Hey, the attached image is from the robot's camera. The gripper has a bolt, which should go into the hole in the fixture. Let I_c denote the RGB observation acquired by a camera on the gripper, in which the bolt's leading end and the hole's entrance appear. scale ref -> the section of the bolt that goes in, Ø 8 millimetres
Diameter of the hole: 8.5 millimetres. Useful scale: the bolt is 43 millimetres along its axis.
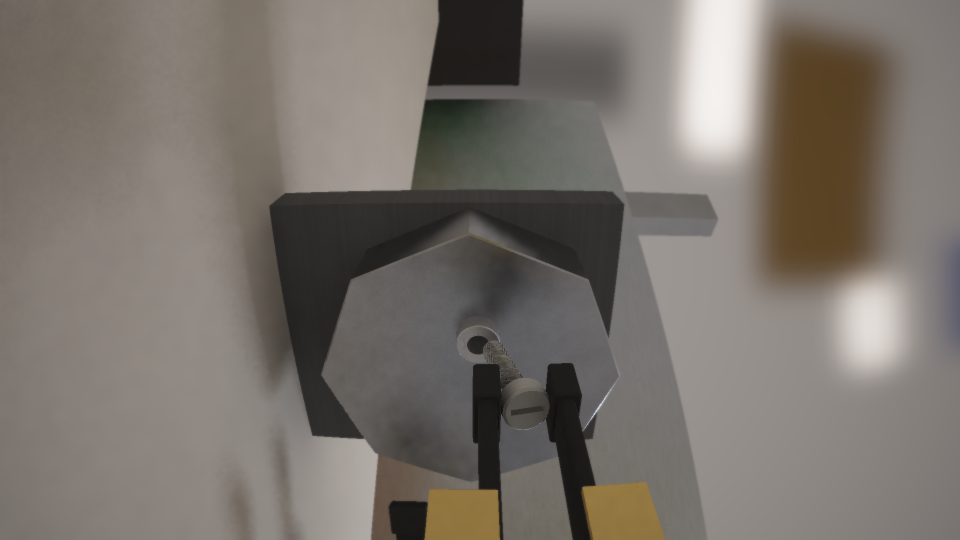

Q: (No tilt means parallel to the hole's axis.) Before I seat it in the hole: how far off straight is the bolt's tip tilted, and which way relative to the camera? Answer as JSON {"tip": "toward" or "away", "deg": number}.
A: {"tip": "away", "deg": 7}

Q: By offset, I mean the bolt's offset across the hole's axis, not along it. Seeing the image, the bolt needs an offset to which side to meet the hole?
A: The left

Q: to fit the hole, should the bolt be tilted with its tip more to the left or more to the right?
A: right

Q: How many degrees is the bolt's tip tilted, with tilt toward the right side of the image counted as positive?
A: -13°

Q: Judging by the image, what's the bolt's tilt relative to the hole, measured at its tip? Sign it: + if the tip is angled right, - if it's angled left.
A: -13°
